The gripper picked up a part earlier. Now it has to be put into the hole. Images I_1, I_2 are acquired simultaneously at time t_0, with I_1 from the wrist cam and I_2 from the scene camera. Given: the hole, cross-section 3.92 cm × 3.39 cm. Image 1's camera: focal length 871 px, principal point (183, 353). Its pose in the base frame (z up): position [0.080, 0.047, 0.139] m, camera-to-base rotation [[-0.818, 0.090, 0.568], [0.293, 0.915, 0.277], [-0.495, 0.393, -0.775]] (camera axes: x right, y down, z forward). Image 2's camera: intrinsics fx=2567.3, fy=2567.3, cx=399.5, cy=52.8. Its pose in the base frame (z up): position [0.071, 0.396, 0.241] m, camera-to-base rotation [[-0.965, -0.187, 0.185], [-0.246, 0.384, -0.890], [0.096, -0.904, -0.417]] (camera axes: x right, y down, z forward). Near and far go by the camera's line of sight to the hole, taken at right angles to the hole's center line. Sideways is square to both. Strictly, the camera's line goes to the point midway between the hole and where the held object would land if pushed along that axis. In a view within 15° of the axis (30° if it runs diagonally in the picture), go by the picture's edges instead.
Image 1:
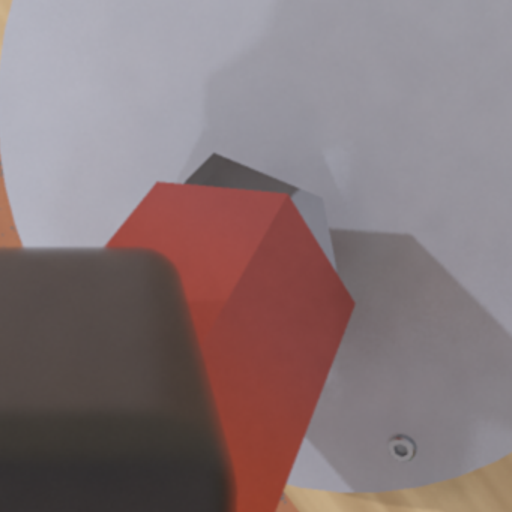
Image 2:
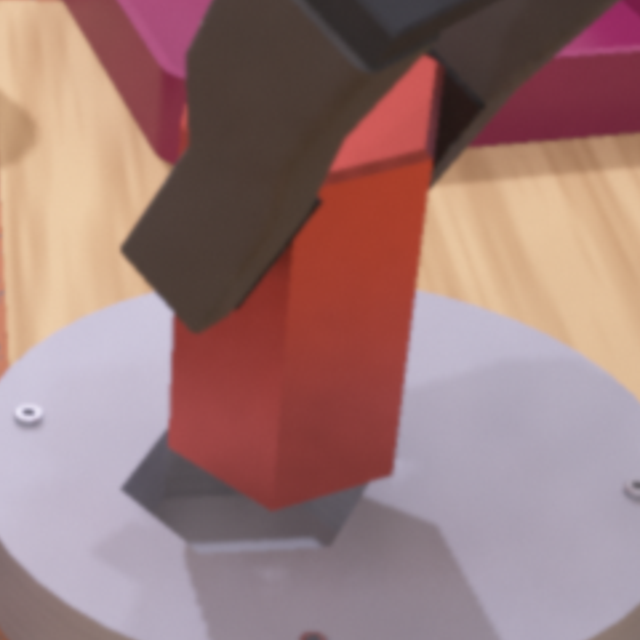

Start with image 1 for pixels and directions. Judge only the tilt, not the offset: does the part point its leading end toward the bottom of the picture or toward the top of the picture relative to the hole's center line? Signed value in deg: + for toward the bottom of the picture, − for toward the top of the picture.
-15

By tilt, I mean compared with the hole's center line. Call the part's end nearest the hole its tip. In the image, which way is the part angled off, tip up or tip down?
Tip up

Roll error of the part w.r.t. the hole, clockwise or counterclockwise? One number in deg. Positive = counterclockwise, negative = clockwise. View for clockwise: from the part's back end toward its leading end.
14

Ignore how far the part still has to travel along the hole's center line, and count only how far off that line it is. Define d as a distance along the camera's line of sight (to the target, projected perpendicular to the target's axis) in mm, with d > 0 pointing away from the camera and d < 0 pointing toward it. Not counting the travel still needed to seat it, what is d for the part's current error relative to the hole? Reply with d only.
-5.2

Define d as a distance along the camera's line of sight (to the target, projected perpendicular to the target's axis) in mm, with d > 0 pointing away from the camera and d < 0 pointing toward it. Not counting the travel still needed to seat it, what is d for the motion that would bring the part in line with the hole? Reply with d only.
5.2
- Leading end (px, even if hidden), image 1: (230, 282)
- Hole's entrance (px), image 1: (240, 267)
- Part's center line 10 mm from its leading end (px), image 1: (208, 320)
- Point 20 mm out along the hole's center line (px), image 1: (181, 309)
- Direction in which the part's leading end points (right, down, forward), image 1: [0.36, -0.61, 0.71]
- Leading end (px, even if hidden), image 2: (288, 417)
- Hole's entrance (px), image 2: (247, 483)
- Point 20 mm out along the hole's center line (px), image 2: (256, 372)
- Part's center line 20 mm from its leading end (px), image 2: (295, 325)
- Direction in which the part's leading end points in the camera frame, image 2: [-0.08, 0.76, 0.64]
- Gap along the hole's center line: 12.6 mm
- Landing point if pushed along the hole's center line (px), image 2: (281, 487)
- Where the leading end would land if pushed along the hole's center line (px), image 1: (265, 256)
